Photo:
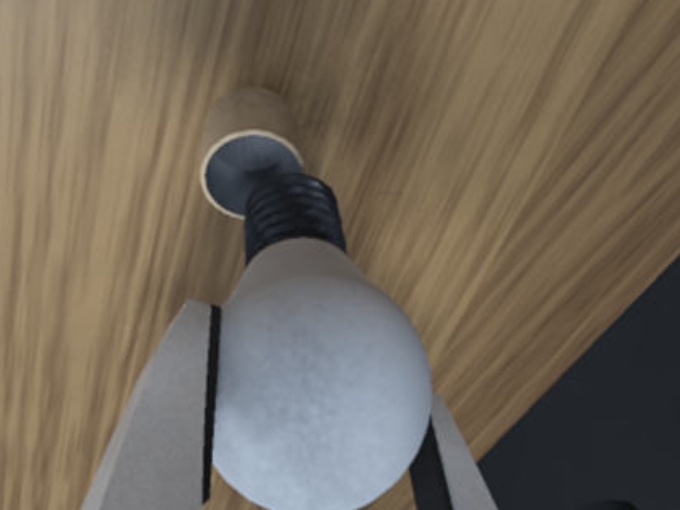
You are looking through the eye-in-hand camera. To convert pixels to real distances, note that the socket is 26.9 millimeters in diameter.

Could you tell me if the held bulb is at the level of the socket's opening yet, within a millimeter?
no
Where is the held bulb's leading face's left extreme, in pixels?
[247, 211]
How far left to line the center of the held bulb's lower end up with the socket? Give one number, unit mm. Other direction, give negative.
9
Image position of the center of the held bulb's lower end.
[290, 207]
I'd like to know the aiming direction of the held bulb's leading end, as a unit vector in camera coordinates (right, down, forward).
[-0.09, -0.62, 0.78]
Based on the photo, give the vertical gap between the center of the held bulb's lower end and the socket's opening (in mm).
9
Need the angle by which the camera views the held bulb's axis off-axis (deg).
41
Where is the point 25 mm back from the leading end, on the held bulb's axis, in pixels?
[298, 274]
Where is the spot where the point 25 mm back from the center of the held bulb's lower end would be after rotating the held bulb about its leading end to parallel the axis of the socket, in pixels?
[298, 266]
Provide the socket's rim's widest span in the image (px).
96
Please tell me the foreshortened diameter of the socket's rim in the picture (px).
81
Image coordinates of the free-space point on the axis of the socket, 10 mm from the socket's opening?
[254, 197]
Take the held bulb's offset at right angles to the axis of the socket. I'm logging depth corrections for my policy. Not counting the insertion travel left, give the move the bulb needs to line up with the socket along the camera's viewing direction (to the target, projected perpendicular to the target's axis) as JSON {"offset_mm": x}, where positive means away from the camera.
{"offset_mm": -5}
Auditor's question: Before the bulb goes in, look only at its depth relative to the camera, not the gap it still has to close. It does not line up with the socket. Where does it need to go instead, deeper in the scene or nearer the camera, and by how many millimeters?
Nearer the camera, 5 mm
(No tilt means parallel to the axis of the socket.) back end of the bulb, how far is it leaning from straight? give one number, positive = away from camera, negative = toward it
+6°
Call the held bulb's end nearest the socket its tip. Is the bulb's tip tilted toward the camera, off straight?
Yes.
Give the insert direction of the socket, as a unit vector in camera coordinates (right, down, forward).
[-0.09, -0.54, 0.84]
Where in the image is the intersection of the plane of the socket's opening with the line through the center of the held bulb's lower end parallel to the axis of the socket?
[288, 189]
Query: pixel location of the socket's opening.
[253, 177]
